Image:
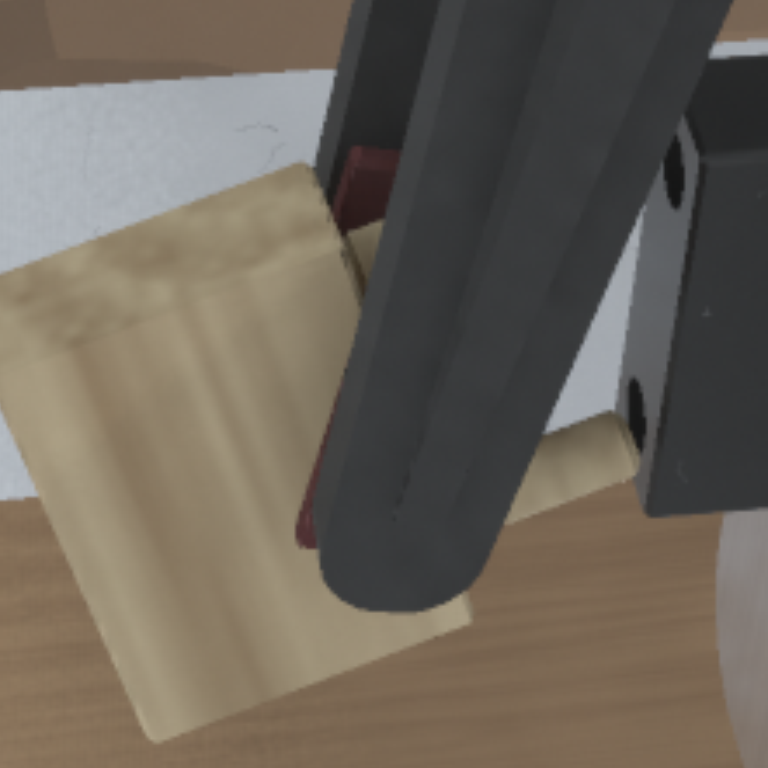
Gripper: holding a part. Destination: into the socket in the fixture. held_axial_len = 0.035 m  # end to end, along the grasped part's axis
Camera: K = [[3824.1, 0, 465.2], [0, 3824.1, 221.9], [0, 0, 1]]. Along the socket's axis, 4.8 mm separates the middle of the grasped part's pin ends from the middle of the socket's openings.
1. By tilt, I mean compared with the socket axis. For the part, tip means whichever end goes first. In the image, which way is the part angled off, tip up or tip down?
Tip up
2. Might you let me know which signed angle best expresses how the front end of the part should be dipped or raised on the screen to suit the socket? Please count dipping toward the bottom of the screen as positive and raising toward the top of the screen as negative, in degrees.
+17°
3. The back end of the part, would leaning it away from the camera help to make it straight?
No
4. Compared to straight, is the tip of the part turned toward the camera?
Yes
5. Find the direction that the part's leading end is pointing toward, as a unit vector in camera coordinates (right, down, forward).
[0.93, -0.35, 0.06]
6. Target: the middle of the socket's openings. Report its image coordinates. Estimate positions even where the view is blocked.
(654, 295)
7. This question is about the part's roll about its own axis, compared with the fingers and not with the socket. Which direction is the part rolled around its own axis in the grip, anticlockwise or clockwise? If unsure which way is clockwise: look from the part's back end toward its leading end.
anticlockwise
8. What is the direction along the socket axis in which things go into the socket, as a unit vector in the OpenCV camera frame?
[0.98, -0.06, 0.19]
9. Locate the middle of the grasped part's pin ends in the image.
(595, 320)
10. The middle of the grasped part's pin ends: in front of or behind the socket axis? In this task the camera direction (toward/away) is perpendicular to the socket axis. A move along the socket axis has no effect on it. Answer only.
in front
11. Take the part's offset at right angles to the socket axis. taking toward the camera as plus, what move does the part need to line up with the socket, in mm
-3.8 mm
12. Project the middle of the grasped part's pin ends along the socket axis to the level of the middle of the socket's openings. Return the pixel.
(670, 315)
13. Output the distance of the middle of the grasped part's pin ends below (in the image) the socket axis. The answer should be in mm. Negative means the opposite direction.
1.3
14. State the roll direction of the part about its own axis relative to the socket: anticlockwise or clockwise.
anticlockwise
